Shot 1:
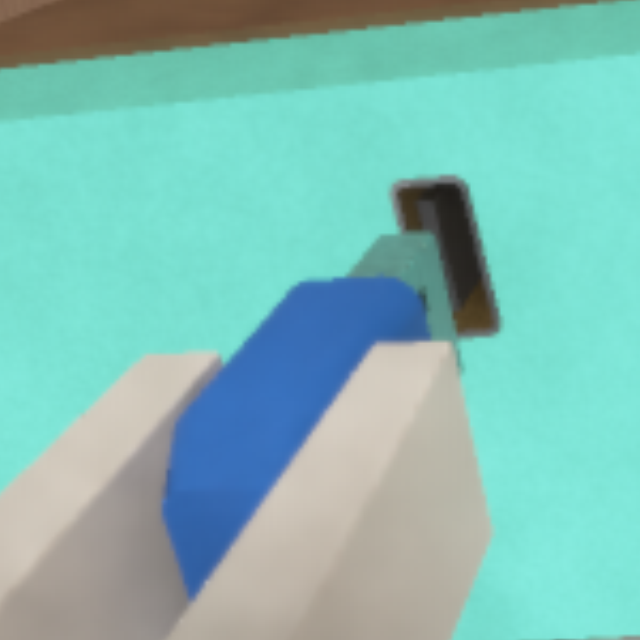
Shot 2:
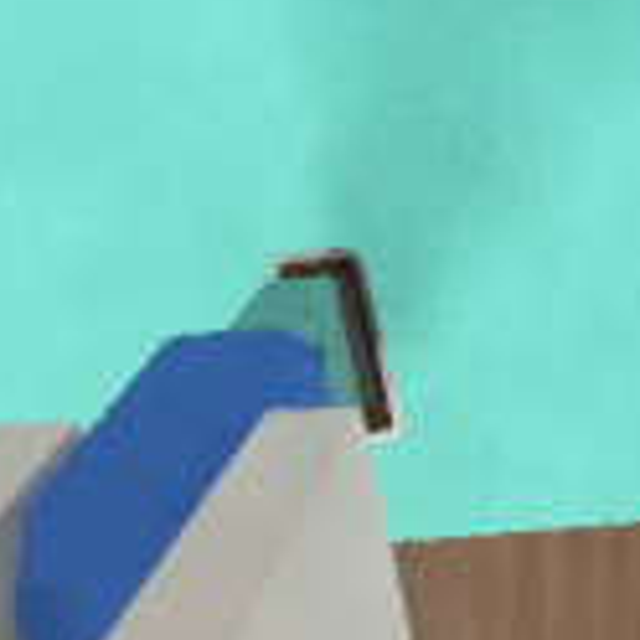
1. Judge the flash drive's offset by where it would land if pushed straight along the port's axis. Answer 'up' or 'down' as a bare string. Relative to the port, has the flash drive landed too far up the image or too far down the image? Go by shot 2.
up
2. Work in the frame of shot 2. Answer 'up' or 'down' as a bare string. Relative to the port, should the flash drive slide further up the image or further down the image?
down
